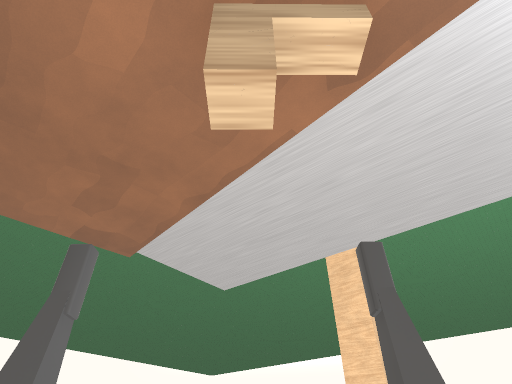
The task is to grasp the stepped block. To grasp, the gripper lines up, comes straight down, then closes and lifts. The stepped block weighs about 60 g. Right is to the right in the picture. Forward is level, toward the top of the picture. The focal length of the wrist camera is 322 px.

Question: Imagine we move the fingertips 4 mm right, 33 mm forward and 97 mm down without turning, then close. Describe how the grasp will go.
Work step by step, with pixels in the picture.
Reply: Open fingertips: (136, 40) and (341, 39)
Their height above the table: 36 mm
Way in: clear.
The fingers overlap it by 31 mm from their tips.
Width at the pads: 31 mm
Once gripped, the pads press on it head-on.
Weight: about 60 g
Center of mass: (265, 56), 19 mm horizontally from the middle of where it's gripped
The pads can hold that.
Answer: It's held firmly, and lifts cleanly.

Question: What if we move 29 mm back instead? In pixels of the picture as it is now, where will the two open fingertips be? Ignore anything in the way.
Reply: (121, 278) and (341, 276)

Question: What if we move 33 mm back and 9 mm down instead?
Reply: (128, 265) and (336, 263)

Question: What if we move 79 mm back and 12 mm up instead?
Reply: (145, 335) and (326, 333)

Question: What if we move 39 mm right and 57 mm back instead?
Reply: (213, 299) and (404, 297)
